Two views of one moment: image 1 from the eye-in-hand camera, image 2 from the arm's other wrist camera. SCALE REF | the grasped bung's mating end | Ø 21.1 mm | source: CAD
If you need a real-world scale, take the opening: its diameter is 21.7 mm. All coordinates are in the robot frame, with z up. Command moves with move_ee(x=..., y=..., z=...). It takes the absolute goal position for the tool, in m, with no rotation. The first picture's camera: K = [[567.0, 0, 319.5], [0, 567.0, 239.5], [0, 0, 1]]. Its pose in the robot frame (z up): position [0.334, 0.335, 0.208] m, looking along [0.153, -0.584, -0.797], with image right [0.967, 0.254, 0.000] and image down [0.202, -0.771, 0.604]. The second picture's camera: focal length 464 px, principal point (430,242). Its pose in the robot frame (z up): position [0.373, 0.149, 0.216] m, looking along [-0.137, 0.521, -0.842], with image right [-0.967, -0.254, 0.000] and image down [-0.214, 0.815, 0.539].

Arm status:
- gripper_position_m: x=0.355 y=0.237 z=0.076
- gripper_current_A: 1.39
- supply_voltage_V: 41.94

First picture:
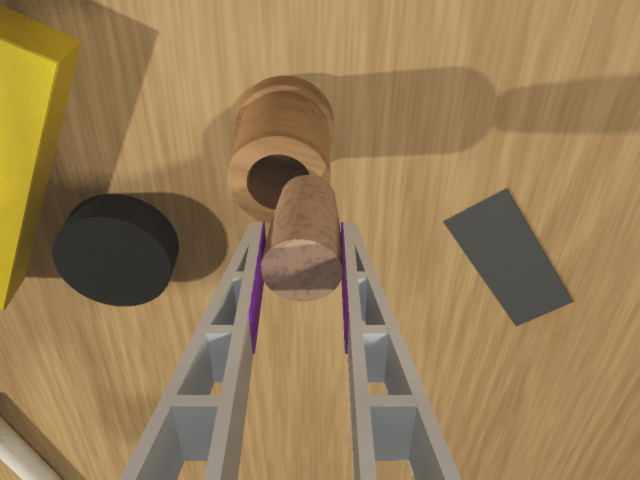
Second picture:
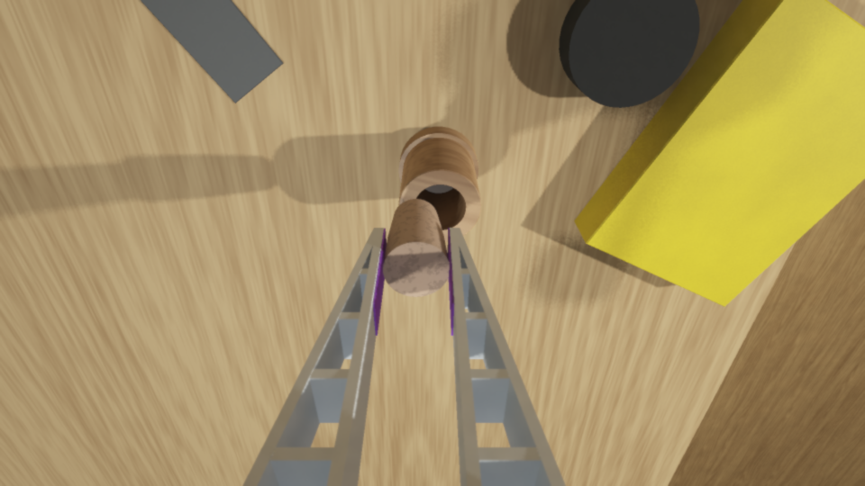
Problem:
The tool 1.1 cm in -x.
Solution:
move_ee(x=0.344, y=0.237, z=0.076)
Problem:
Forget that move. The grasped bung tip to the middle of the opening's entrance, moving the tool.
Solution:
move_ee(x=0.345, y=0.235, z=0.067)
